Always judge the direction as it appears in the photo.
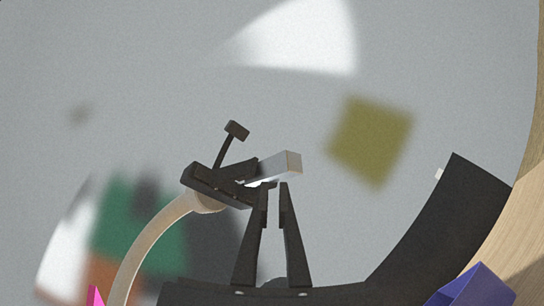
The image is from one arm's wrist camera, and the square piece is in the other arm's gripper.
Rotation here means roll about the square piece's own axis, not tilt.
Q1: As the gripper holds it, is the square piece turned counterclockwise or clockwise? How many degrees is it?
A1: counterclockwise, 18 deg

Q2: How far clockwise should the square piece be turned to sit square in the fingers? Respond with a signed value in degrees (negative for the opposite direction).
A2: 18

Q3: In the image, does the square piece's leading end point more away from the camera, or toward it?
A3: toward
